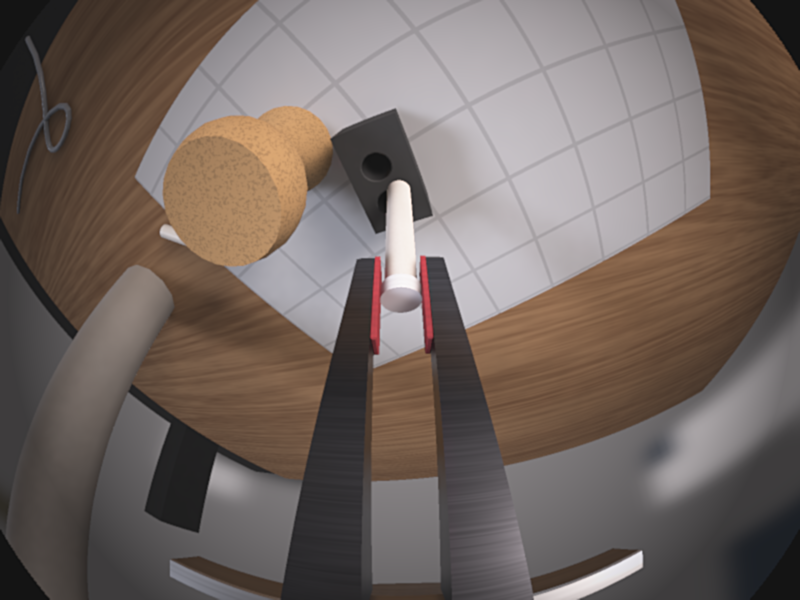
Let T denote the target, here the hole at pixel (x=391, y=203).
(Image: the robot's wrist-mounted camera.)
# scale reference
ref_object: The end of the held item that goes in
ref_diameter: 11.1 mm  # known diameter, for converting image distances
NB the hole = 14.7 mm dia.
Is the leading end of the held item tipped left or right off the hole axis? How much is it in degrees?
1 deg left
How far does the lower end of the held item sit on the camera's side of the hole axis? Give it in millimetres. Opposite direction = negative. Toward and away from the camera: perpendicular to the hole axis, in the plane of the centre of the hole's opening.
+8.6
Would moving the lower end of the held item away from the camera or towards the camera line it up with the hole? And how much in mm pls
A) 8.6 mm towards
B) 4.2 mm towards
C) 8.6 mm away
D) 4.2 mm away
C
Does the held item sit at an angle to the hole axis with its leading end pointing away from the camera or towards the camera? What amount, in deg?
9 deg towards
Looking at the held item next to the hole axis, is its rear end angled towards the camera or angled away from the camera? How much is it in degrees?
9 deg away
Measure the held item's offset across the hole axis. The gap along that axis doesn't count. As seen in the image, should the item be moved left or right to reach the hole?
Left
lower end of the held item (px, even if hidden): (398,189)
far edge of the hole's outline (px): (391,215)
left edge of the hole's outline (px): (377,202)
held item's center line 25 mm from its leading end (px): (399,217)
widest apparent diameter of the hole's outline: 28 px
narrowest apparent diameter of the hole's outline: 25 px
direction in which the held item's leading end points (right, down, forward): [-0.01, -0.78, 0.63]
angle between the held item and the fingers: 0 deg
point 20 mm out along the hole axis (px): (390,219)
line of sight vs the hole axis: 23 deg
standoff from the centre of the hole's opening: 2.1 mm
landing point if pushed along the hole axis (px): (398,187)
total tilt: 9 deg
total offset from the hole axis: 9.3 mm
